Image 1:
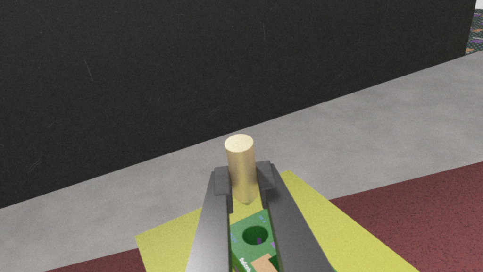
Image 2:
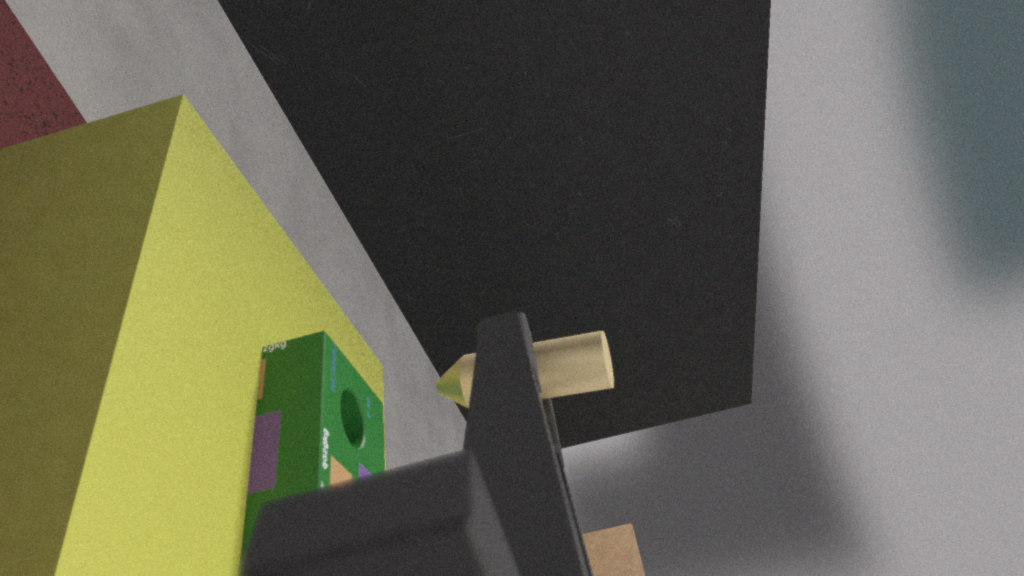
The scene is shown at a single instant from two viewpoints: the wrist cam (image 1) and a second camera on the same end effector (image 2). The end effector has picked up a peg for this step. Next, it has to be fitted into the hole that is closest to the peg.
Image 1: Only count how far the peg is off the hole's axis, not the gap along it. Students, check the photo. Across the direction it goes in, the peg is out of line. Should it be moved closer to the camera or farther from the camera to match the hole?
Closer
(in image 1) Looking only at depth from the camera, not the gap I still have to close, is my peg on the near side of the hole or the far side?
It's on the far side.
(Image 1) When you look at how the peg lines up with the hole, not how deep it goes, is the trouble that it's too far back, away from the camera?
Yes
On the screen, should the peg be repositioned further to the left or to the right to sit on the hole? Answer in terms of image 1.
It should be repositioned further to the right.
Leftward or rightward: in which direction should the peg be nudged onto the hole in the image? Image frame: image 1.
Rightward
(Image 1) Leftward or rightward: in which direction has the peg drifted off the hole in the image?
Leftward
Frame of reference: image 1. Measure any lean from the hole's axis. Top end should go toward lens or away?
away
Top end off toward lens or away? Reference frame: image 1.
toward
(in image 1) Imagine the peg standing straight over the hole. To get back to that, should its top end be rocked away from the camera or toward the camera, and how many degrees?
Away from the camera, 8 degrees.
